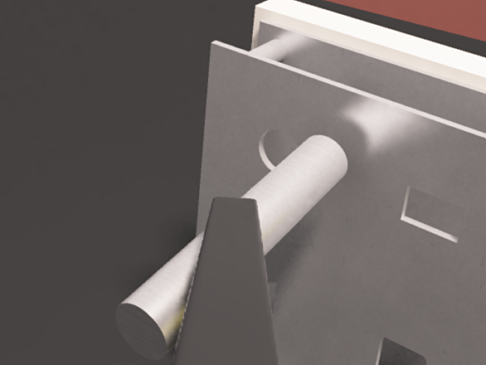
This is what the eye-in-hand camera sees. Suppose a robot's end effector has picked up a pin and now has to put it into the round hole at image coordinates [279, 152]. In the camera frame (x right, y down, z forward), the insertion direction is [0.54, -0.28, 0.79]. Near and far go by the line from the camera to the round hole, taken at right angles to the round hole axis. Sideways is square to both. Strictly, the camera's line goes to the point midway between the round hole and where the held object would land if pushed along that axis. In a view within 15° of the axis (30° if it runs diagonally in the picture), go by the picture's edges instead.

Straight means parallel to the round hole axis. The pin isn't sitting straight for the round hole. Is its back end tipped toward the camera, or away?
Away

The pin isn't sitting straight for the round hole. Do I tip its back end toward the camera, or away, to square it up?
Toward

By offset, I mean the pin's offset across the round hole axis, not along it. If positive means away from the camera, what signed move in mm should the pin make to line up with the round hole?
+12.5 mm

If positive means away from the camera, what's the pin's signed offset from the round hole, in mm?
-12.5 mm

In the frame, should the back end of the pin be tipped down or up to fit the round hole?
up

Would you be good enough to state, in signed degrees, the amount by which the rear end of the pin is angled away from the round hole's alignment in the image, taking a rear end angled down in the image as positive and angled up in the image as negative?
+4.1°

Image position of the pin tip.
(325, 157)

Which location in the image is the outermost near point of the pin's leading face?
(340, 147)

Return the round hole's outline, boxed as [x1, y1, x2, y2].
[258, 129, 300, 175]

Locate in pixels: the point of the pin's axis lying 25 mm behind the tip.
(252, 226)

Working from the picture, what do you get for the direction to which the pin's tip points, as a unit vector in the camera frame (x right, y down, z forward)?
[0.56, -0.39, 0.73]

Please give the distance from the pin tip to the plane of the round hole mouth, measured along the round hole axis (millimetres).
4.6

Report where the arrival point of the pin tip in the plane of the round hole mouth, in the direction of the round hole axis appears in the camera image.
(336, 149)
